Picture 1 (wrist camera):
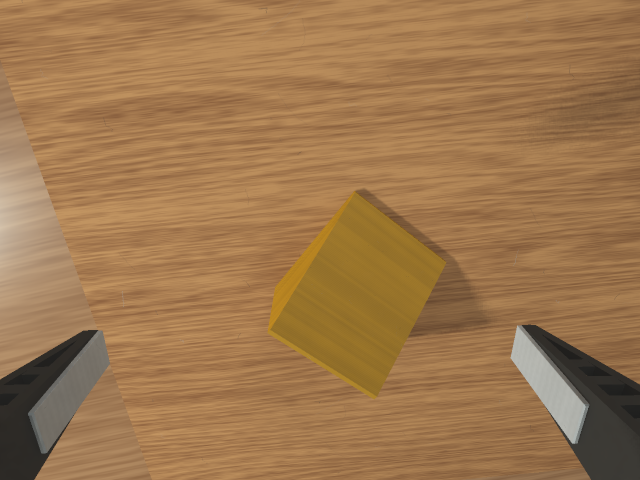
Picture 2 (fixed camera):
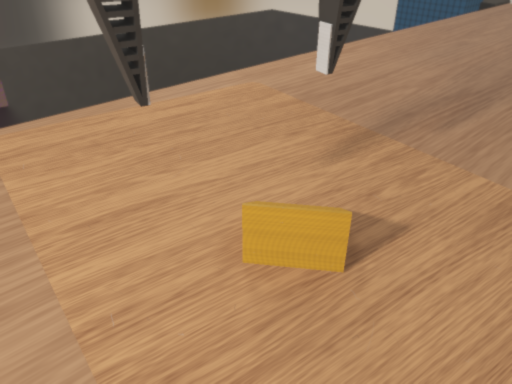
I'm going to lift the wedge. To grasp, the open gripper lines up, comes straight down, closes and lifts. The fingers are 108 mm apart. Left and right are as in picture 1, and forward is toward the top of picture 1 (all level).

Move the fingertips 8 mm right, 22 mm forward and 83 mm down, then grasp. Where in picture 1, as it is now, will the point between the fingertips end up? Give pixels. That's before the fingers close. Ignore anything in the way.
[329, 187]

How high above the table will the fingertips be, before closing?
12 mm

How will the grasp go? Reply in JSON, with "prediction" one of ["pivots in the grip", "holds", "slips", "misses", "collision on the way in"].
{"prediction": "misses"}

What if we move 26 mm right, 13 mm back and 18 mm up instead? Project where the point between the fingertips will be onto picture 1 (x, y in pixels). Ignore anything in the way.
[423, 435]

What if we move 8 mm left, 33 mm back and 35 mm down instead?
[290, 361]

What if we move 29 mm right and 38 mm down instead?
[394, 277]

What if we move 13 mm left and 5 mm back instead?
[265, 360]

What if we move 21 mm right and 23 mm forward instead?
[398, 263]

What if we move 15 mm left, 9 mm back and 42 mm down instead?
[270, 296]

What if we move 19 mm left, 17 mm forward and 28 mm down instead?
[252, 245]
